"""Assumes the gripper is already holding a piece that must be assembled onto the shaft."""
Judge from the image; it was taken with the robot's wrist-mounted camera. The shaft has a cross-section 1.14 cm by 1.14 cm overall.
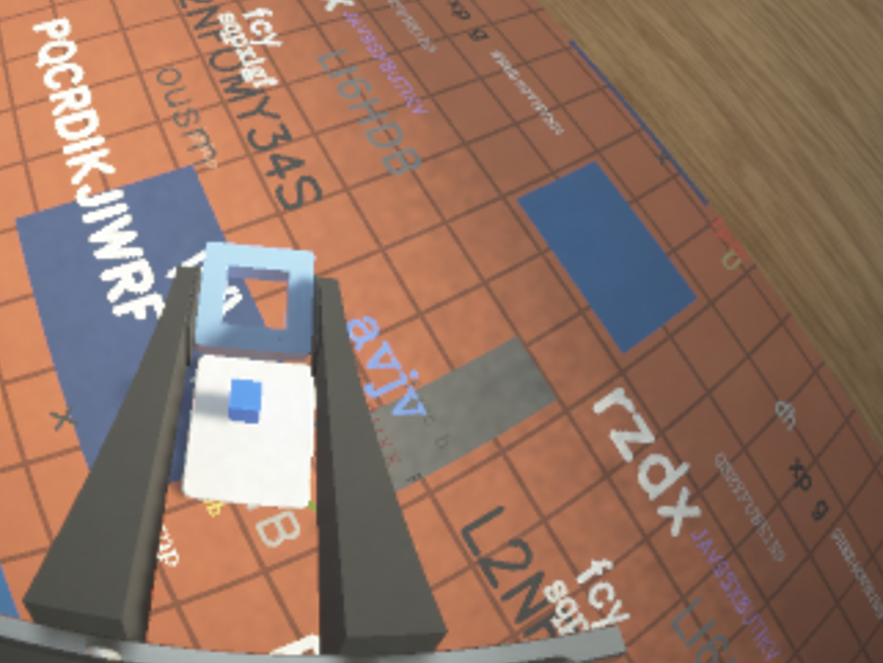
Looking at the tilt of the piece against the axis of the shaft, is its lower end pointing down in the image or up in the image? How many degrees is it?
Unclear from this view: somewhere between 14° up and 19° down. A closer look or another angle would help.
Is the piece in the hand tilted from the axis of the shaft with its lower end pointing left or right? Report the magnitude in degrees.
Unclear from this view: somewhere between 17° left and 14° right. A closer look or another angle would help.
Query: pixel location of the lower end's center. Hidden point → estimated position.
(254, 307)
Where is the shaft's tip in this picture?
(246, 394)
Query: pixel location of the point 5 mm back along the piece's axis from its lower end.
(256, 300)
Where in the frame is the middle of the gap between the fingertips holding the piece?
(256, 291)
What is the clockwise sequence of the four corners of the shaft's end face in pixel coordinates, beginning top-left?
(231, 377), (263, 381), (260, 411), (228, 407)
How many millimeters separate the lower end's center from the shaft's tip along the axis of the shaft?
Unclear from nearly end-on: probably 66 to 92 mm. A side view would settle it.
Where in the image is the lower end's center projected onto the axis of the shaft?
(250, 317)
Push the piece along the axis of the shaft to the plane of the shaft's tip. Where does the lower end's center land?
(249, 387)
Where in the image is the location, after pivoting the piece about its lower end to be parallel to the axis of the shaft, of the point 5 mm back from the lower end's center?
(255, 300)
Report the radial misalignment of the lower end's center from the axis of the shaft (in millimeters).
3.0 mm
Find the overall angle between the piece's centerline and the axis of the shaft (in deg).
2°
